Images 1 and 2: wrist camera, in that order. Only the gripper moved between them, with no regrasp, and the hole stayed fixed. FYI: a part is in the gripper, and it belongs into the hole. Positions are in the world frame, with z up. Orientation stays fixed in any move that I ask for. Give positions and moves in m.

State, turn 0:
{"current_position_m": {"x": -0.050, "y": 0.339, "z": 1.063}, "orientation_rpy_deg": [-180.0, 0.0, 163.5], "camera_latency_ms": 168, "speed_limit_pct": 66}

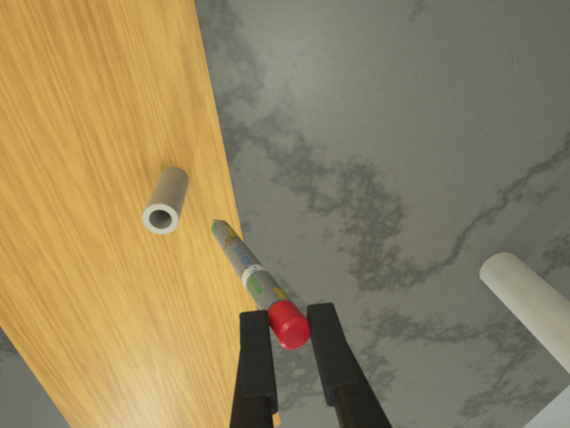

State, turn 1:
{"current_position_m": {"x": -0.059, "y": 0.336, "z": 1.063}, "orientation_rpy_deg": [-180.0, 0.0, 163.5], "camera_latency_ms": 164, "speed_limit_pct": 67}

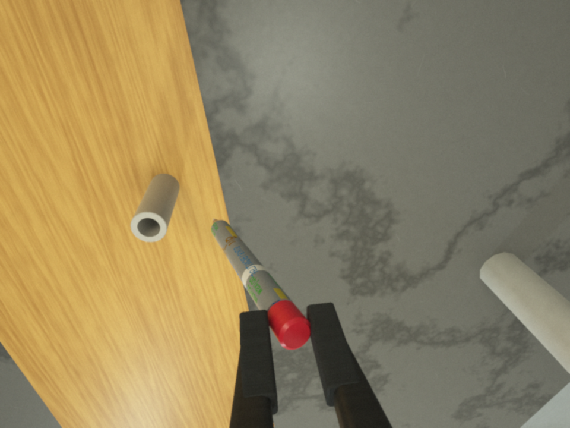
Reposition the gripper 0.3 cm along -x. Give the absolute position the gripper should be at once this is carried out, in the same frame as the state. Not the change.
{"x": -0.062, "y": 0.336, "z": 1.063}
